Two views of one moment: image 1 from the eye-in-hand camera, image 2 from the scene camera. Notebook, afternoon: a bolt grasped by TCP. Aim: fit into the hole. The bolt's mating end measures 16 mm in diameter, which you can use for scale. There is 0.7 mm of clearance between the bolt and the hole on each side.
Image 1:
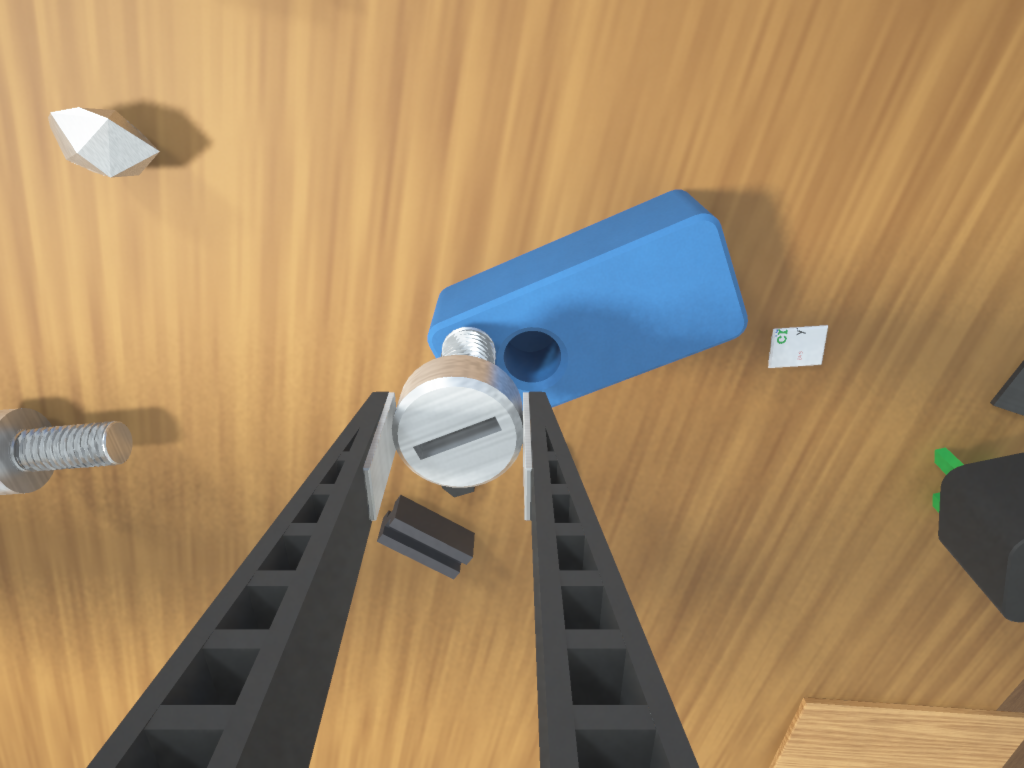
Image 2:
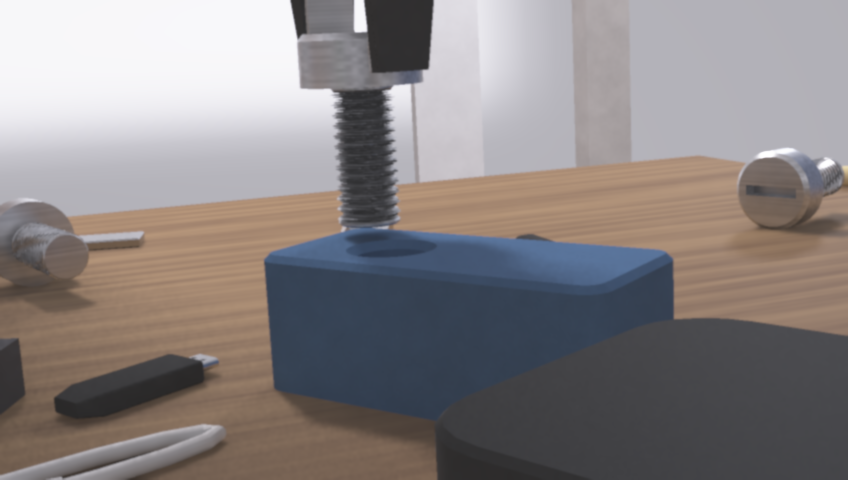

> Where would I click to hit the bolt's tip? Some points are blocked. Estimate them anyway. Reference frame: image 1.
(469, 350)
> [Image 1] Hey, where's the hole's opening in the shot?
(532, 360)
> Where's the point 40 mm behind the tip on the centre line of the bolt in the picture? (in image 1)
(459, 422)
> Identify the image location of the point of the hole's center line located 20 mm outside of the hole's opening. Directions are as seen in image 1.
(534, 392)
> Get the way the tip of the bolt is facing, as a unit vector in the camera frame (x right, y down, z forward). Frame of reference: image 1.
[0.00, -0.47, 0.88]
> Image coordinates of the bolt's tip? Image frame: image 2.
(369, 222)
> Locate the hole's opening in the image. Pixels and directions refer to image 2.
(391, 248)
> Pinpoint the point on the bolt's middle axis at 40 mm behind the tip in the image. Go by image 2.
(360, 61)
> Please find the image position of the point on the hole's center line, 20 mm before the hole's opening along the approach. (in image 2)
(386, 163)
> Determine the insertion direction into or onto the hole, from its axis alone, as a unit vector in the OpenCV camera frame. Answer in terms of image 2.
[0.05, 0.98, 0.19]
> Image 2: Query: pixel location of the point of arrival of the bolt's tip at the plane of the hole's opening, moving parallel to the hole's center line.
(370, 235)
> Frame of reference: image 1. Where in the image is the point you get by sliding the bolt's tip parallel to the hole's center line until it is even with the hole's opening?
(469, 345)
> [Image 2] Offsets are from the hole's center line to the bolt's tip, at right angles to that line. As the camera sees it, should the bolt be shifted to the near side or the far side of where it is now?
the near side
